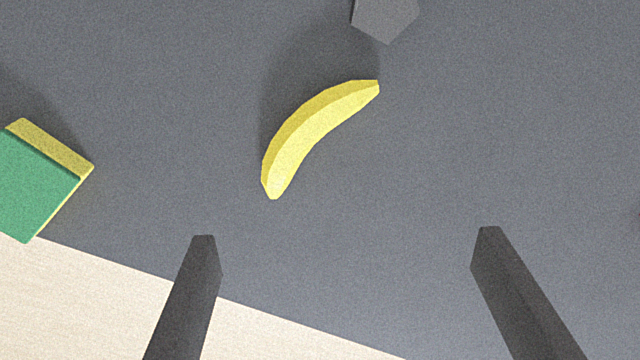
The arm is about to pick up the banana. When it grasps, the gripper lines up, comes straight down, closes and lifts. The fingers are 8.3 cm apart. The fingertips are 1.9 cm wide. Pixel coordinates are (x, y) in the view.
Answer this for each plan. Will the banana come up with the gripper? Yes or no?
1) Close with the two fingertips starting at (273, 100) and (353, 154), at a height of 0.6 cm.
Yes
